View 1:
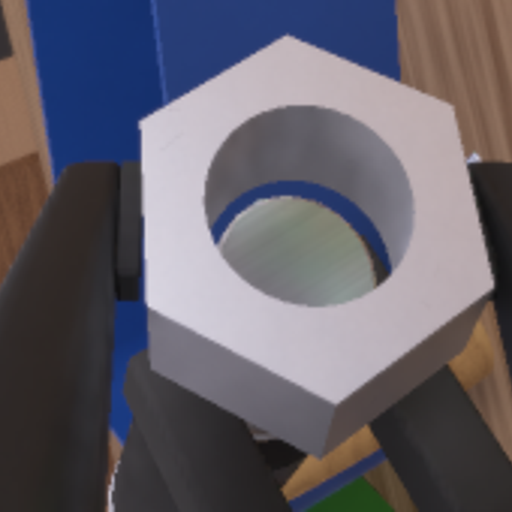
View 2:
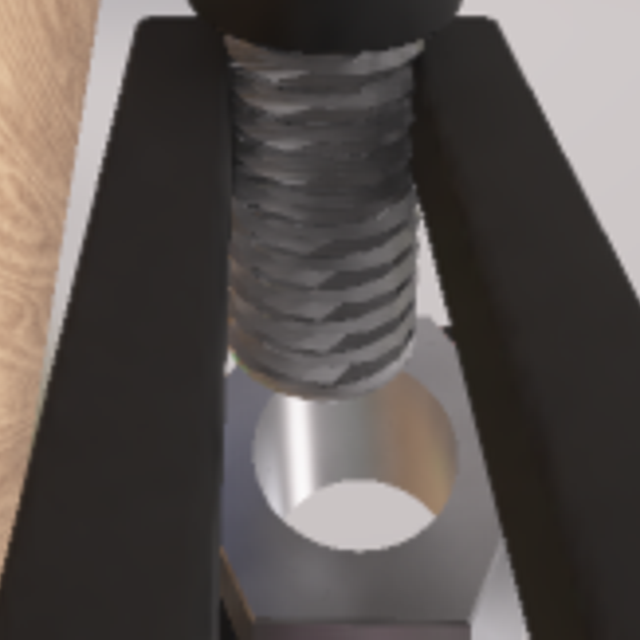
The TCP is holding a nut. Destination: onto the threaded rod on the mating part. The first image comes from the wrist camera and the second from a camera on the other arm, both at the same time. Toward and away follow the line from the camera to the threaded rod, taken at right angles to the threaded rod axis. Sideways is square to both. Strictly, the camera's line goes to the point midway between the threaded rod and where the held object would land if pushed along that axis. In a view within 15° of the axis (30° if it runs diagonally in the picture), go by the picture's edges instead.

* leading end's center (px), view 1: [296, 270]
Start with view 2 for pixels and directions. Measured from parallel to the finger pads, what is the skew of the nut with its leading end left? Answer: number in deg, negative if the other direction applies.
0
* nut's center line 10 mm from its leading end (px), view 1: [303, 230]
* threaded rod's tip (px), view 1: [296, 275]
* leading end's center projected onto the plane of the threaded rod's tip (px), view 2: [356, 343]
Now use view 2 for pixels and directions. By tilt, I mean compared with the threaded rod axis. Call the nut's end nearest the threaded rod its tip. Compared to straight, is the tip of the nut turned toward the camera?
Yes
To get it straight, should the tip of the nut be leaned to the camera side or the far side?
Lean it 6° to the far side.
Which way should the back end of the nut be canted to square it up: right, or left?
It should be canted left.
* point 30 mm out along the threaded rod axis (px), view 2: [314, 587]
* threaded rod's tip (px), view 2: [318, 328]
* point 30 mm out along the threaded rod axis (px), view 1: [352, 167]
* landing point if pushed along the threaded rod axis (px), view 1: [278, 305]
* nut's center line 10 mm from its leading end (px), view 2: [359, 522]
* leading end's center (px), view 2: [354, 445]
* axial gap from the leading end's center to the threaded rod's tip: 11 mm
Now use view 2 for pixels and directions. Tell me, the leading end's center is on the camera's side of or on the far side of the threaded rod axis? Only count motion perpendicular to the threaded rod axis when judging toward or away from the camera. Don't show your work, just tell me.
camera's side
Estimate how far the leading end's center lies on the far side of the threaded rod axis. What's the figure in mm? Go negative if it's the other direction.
-2
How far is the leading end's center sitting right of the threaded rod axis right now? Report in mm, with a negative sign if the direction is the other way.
+4
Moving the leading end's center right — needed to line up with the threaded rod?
no
